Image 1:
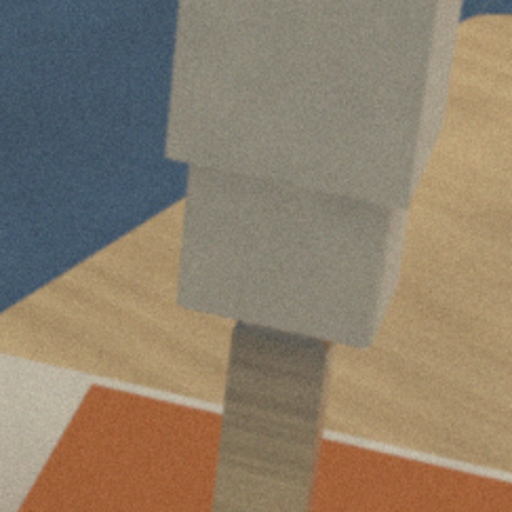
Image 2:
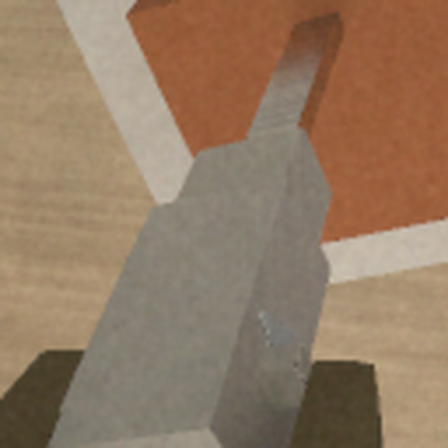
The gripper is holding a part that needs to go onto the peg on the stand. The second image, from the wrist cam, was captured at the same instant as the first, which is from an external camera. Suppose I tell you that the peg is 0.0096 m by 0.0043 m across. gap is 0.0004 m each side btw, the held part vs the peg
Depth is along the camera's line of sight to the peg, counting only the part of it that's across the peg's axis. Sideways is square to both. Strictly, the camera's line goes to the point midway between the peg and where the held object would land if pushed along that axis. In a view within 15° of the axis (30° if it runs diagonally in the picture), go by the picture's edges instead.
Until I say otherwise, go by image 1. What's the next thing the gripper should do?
It's lined up and straight, so push it straight on.

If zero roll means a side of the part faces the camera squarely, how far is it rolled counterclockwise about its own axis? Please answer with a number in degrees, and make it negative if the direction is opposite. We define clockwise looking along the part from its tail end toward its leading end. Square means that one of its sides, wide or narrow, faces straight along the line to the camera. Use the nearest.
-10

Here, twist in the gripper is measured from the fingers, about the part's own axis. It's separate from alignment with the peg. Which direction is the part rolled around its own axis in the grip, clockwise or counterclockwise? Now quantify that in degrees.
14° counterclockwise
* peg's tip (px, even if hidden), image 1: (285, 322)
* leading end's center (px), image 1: (288, 293)
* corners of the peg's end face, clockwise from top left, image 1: (251, 309), (325, 325), (320, 336), (246, 320)
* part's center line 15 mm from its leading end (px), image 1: (304, 159)
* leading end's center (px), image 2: (264, 173)
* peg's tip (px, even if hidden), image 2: (268, 162)
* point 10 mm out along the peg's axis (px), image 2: (255, 197)
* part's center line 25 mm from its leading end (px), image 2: (229, 272)
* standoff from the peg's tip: 3 mm
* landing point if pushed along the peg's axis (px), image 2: (268, 162)
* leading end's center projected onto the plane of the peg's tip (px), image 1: (284, 322)

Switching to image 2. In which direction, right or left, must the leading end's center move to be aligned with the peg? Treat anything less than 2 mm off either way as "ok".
ok
